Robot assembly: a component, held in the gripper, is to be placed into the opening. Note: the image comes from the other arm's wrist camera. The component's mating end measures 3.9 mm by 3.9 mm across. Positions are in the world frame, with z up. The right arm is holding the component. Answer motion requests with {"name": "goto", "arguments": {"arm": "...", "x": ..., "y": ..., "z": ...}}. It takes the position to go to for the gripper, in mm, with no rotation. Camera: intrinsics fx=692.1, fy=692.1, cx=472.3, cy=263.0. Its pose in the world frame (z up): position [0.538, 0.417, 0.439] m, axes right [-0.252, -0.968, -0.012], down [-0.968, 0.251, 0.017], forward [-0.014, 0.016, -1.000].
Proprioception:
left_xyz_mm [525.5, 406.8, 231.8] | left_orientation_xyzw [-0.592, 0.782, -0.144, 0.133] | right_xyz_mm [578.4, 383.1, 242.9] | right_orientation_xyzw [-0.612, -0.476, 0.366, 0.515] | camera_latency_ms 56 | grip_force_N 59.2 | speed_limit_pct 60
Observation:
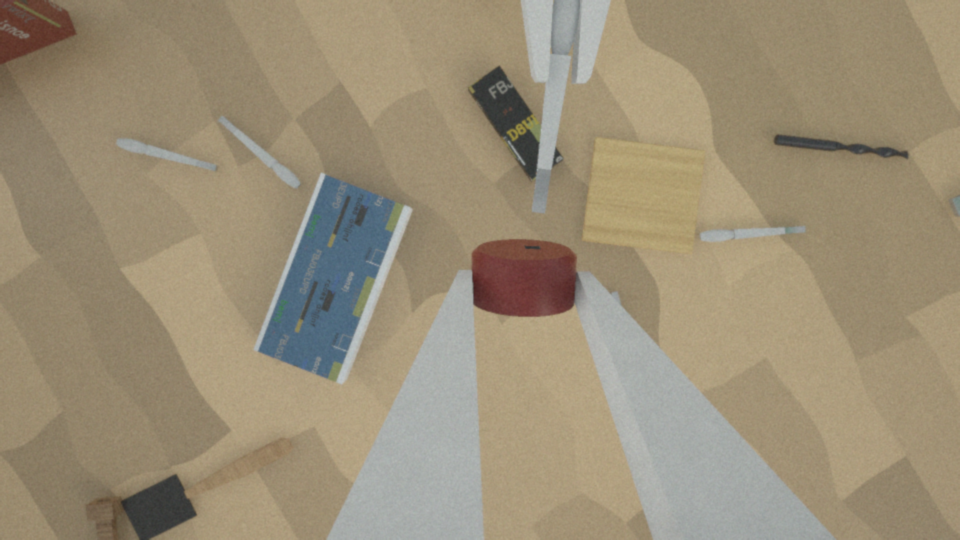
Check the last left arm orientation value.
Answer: [-0.592, 0.782, -0.144, 0.133]
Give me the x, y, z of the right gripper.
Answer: [578.4, 383.1, 242.9]
